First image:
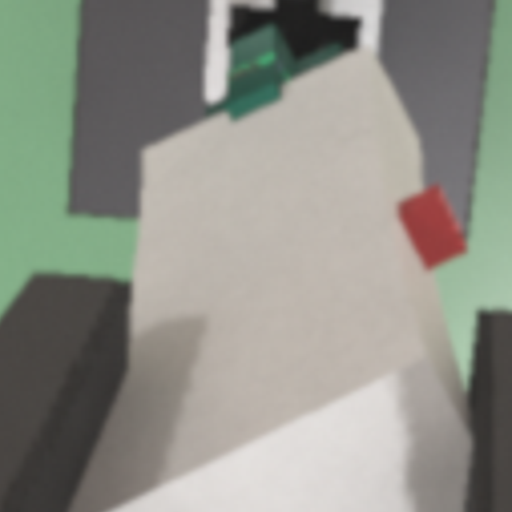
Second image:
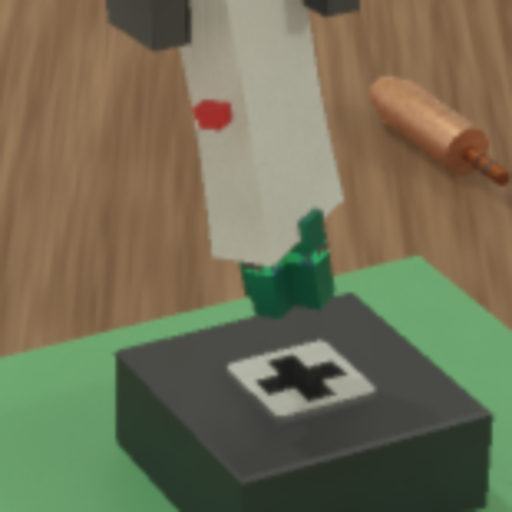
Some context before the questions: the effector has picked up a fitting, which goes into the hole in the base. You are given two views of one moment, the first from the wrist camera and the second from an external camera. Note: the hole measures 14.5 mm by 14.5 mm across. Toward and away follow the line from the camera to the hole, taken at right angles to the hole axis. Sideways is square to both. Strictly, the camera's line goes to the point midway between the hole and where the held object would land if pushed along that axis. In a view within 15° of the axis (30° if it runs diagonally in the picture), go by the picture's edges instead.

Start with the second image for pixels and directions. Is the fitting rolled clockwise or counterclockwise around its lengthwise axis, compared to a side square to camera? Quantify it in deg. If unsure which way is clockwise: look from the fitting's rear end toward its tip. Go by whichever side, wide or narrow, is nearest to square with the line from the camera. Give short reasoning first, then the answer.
Across its tip, its midline runs from [254, 291] to [326, 303]
Square to the camera, that would run from [248, 304] to [332, 289]
So it's rolled about 36° clockwise
Answer: clockwise, 36°

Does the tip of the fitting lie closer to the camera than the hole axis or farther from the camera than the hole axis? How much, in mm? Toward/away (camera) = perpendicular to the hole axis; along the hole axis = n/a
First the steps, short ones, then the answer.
The second image: tip at [290, 297], hole at [301, 377]
The first image: tip at [284, 92], hole at [294, 32]
Let g be the gap along the axis, d the offset away from the second image's camera, and s the offset to the right in the second image
s ≈ -2.0 mm
In the second image it looks 12.6 mm out along the axis: 0.86 g + 0.51 d = 12.6
In the first image it looks 5.7 mm out along the axis: 0.3 g + 0.94 d - 0.15 s = 5.7
Solving: g = 13.9 mm, d = 1.3 mm
Answer: farther, 1.3 mm

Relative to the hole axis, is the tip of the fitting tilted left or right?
right

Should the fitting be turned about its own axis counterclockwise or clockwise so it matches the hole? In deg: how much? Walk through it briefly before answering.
Across its tip, its midline runs from [254, 291] to [326, 303]
Matched to the hole, that would run from [270, 281] to [310, 312]
So it's rolled about 30° counterclockwise
Answer: clockwise, 30°

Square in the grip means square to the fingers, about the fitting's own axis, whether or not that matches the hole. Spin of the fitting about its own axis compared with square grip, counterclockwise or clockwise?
counterclockwise

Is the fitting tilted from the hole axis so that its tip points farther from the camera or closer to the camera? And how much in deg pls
farther, 1°
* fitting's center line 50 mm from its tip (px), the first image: [287, 402]
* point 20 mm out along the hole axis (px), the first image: [265, 90]
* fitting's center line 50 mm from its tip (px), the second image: [240, 2]
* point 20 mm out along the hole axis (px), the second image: [303, 266]
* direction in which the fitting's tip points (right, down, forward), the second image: [0.16, 0.83, 0.53]
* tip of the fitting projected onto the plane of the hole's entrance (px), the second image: [288, 373]
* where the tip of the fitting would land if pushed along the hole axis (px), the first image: [302, 52]
